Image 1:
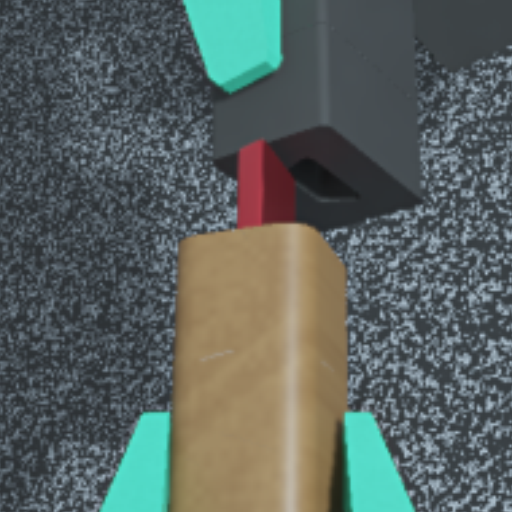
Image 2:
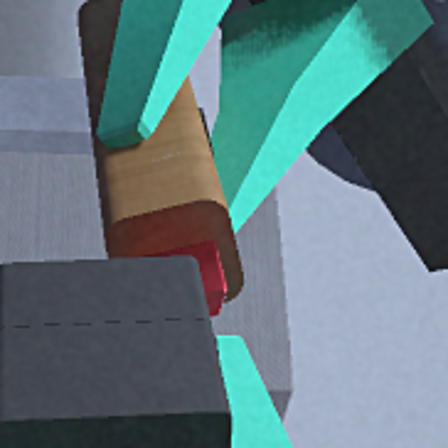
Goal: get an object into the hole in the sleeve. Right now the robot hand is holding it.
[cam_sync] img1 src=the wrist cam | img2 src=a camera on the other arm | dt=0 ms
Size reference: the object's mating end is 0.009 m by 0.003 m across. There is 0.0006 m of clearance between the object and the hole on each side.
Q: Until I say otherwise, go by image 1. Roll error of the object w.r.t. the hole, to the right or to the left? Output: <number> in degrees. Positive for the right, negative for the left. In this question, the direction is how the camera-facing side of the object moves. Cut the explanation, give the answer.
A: 13
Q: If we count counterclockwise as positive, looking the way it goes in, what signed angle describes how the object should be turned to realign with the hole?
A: 13°
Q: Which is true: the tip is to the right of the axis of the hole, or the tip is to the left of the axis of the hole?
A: Left
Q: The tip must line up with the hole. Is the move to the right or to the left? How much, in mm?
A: 5 mm right
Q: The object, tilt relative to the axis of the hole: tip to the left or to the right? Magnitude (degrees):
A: 1° right
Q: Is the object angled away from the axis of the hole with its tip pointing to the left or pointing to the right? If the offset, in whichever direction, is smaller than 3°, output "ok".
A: ok
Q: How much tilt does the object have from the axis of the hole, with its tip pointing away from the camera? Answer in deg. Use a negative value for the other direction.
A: -1
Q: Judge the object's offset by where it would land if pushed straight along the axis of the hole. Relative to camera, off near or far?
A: Near
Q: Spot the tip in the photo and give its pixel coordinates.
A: [265, 162]
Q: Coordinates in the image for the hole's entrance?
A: [319, 183]
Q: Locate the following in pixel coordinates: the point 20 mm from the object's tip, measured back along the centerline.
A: [261, 367]
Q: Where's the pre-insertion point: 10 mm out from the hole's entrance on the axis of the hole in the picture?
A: [321, 278]
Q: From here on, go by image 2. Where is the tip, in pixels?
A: [185, 310]
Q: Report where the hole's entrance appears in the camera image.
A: [98, 316]
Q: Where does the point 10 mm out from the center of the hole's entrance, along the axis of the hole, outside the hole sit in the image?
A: [93, 262]
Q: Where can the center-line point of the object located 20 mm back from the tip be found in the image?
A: [165, 215]
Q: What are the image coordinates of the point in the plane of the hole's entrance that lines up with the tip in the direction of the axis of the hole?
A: [187, 318]
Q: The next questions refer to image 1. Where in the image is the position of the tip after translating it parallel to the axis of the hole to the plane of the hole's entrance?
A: [264, 149]
